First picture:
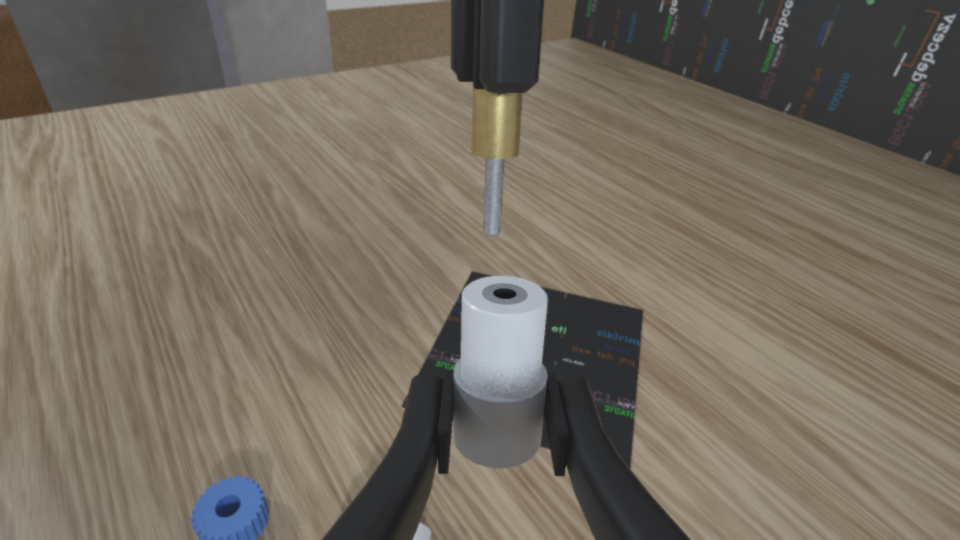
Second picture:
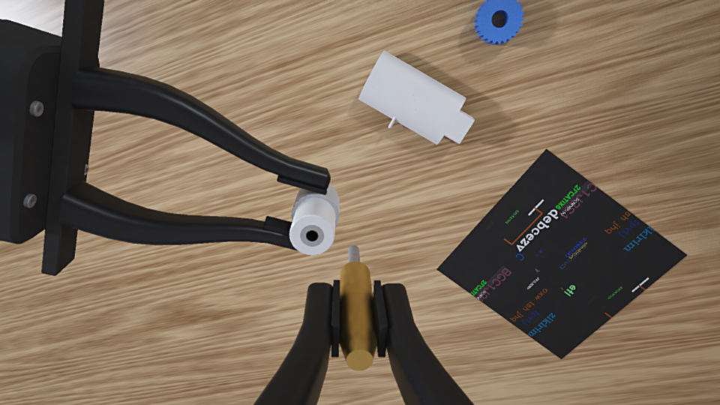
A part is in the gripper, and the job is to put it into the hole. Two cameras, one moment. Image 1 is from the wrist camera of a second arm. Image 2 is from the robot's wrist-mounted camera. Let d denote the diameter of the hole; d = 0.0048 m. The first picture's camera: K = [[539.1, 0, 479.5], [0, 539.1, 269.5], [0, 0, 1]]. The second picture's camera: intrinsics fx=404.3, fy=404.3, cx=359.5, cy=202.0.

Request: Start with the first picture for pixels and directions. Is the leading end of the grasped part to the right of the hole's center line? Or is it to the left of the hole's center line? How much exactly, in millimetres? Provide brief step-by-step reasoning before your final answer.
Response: Tip at (491, 233), hole at (504, 293)
Gap along the axis ≈ 6.6 mm
Pushed straight in, it lands at (490, 261)
Its miss has a component of 15.6 px to the left
Scale that way ≈ 4.67 px/mm
Offset = 15.6 / 4.67 = 3.3 mm
=> 3.3 mm left
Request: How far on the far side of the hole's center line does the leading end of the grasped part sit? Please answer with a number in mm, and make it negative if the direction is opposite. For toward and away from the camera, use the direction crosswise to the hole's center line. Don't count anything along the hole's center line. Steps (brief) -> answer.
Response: The first picture: tip at (491, 233), hole at (504, 293)
The second picture: tip at (353, 249), hole at (312, 235)
Let g be the gap along the axis, d the offset away from the first picture's camera, and s the offset to the right in the first picture
s ≈ -3.4 mm
In the first picture it looks 13.1 mm out along the axis: 0.89 g + 0.46 d + 0.01 s = 13.1
In the second picture it looks 16.0 mm across the axis (right is positive): 0.98 d - 0.18 s = 16.0
Solving: g = 6.6 mm, d = 15.7 mm
=> 15.7
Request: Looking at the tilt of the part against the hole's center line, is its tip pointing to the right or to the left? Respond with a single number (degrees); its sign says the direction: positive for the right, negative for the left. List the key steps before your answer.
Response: Tip at (491, 233)
20 mm back along its center line: (495, 143)
If it were straight, that would be at (495, 143)
The difference has a component of 0.1 px to the right
At about 4.84 px/mm, that's 0.1 / 4.84 = 0.0 mm
Its back end leans asin(0.0 / 20) = 0° that way
=> 0
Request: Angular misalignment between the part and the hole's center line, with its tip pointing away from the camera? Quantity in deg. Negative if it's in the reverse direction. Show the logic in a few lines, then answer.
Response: If it were straight, the part would be seen about 69° from end-on
It's seen about 69° from end-on
Its back end leans 69 - 69 = 0°
=> 0
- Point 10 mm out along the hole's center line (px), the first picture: (507, 247)
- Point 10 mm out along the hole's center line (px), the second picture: (310, 247)
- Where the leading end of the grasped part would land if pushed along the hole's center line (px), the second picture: (353, 241)
